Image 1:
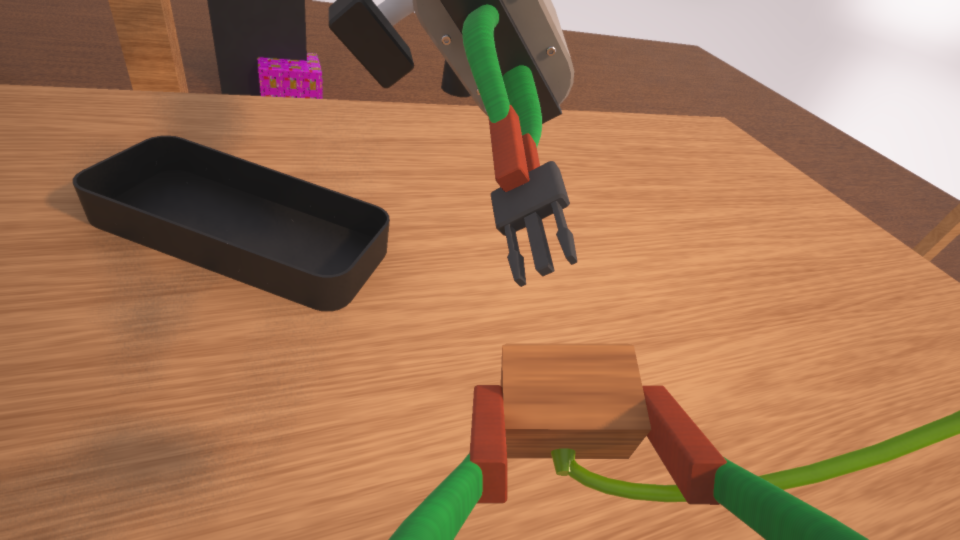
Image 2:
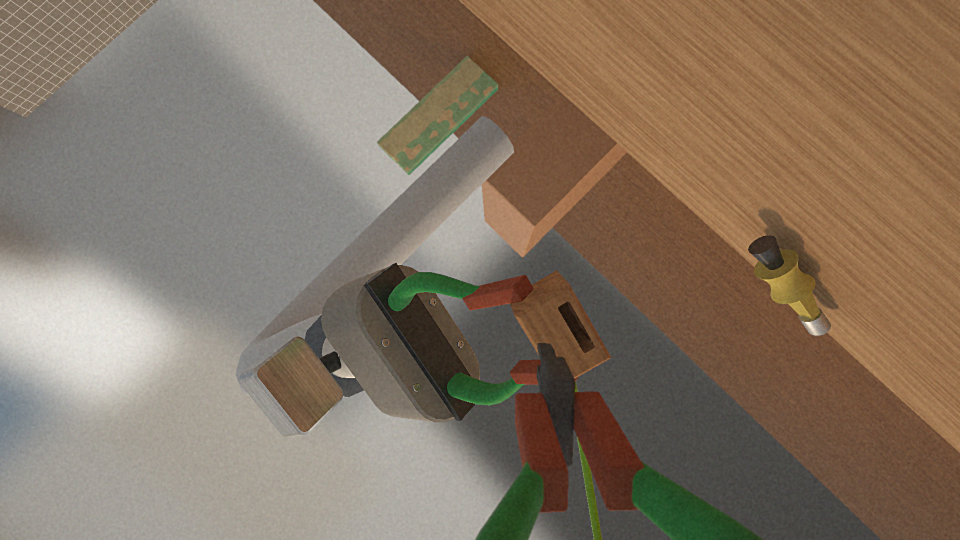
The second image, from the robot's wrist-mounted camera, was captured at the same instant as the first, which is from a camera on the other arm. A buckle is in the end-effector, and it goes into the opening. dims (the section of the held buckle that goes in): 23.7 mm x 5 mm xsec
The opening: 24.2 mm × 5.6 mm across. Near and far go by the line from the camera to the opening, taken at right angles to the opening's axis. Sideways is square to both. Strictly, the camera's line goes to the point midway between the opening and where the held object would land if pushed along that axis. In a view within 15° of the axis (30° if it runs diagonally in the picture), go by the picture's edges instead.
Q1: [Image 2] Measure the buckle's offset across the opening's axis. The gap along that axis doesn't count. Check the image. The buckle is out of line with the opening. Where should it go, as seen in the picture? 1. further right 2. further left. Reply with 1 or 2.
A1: 1
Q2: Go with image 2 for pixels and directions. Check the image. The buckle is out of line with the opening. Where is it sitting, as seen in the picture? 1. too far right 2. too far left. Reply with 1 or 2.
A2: 2
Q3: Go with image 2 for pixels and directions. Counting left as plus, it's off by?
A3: 20 mm
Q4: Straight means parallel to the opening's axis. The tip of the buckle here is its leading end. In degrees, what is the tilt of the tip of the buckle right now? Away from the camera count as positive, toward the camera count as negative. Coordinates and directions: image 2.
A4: +7°
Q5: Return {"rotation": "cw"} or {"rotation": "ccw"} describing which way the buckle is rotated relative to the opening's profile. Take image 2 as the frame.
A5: {"rotation": "cw"}
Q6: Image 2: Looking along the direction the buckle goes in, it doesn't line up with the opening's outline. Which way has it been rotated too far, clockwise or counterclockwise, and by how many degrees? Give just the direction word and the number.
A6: clockwise 31
